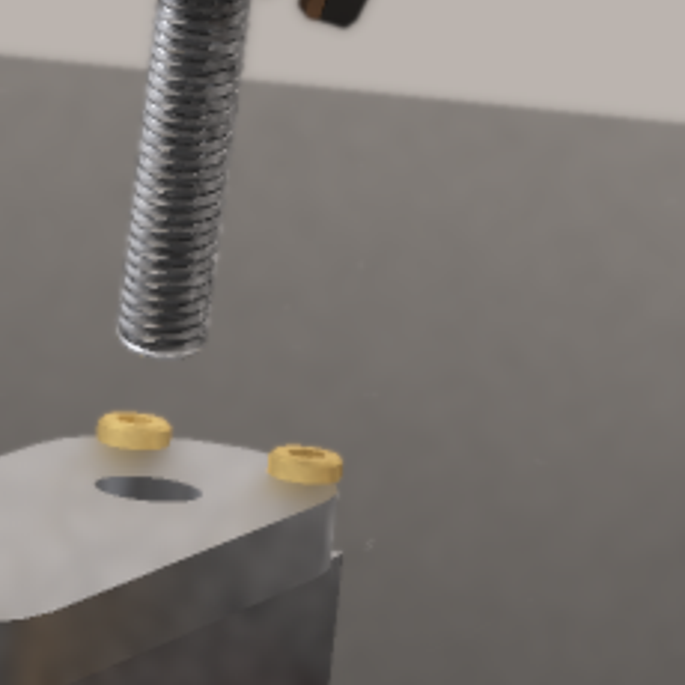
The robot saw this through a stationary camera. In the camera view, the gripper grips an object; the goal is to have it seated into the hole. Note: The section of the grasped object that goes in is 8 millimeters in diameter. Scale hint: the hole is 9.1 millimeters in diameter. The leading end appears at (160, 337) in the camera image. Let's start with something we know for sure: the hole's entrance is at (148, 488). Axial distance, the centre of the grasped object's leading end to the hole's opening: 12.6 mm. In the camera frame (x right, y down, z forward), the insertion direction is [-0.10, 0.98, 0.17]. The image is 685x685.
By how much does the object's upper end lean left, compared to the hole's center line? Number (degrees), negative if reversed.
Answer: -1

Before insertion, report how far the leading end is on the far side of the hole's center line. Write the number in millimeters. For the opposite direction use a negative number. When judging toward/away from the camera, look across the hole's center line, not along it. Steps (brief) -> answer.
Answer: Leading end at (160, 337), hole at (148, 488)
Gap along the axis ≈ 12.6 mm
Pushed straight in, it lands at (146, 484)
Its miss has a component of 4.5 px away from the camera
Scale that way ≈ 2.66 px/mm
Offset = 4.5 / 2.66 = 1.7 mm
Answer: +1.7

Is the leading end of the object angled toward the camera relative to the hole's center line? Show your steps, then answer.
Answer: If it were straight, the object would be seen about 79° from end-on
It's seen about 60° from end-on
Its upper end leans 79 - 60 = 19° toward the camera, so its leading end points away from the camera
Answer: no

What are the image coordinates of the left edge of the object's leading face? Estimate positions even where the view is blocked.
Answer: (115, 332)

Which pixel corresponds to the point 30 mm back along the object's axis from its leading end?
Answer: (201, 21)

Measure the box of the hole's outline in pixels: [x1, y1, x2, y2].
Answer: [94, 475, 202, 502]

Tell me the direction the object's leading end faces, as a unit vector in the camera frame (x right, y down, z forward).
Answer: [-0.12, 0.87, 0.47]

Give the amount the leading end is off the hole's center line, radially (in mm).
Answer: 1.7 mm
